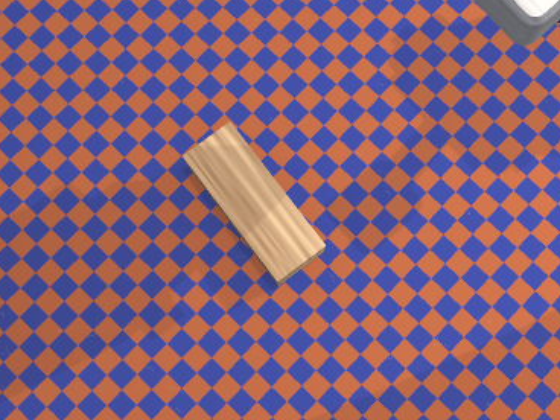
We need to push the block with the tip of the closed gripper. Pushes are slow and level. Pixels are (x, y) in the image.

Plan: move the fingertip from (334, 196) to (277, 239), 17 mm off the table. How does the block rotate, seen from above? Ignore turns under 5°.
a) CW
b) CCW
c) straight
a
